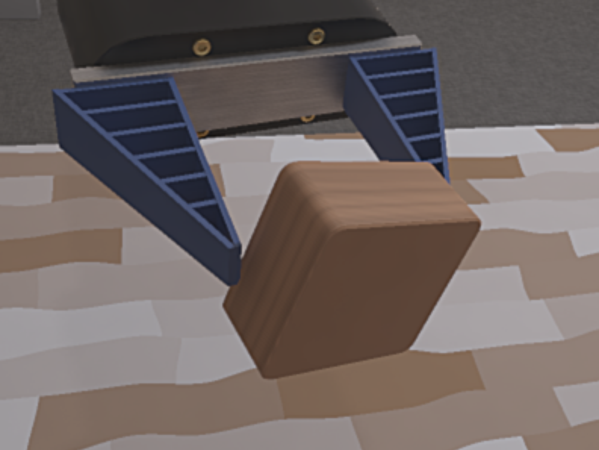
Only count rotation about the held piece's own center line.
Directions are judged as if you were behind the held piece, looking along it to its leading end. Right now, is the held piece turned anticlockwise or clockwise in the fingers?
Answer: anticlockwise
